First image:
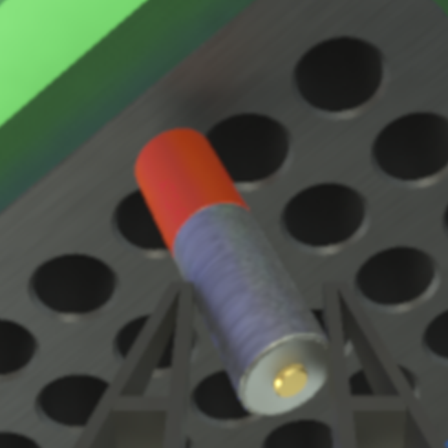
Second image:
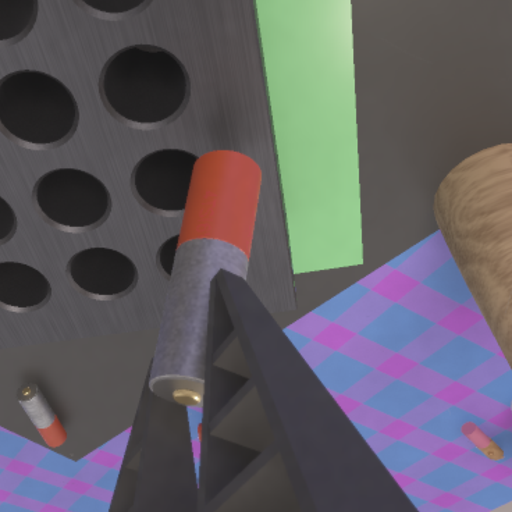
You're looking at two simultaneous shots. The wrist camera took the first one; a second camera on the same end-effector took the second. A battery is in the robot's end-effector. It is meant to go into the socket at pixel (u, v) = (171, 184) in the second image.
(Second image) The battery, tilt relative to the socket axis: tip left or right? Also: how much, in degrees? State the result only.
right, 8.6°

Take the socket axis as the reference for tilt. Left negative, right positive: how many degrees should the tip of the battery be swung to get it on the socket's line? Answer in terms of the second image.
-8.6°

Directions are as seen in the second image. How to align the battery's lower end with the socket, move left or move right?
left

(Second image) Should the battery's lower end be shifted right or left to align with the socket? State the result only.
left

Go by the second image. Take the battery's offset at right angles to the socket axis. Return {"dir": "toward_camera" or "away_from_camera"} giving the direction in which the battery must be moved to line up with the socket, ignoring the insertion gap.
{"dir": "away_from_camera"}

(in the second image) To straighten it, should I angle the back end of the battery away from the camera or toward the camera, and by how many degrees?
Toward the camera, 15.9 degrees
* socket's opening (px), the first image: [246, 152]
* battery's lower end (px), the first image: [172, 161]
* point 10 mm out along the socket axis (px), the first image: [251, 186]
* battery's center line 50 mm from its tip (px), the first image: [288, 376]
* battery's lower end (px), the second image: [227, 172]
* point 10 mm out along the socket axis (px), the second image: [169, 211]
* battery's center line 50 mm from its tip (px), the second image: [187, 393]
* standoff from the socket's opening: 9 mm
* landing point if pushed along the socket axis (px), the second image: [226, 148]
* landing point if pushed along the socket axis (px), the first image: [172, 131]
